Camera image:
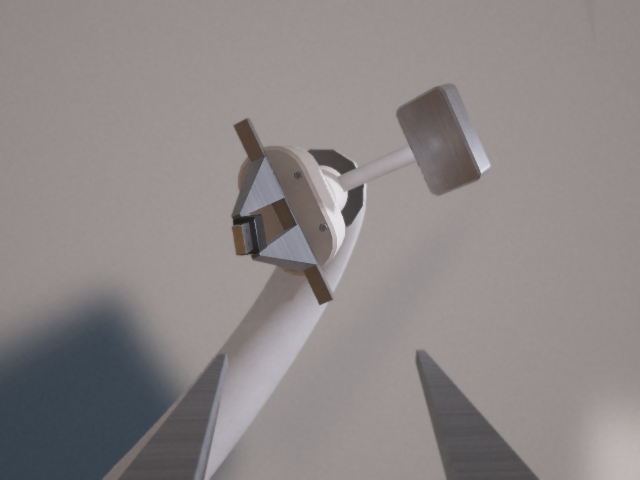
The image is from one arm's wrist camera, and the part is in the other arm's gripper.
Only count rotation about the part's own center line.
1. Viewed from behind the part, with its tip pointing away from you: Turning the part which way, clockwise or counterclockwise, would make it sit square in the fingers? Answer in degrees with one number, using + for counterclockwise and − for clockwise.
-17.1
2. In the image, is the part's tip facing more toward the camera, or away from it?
toward
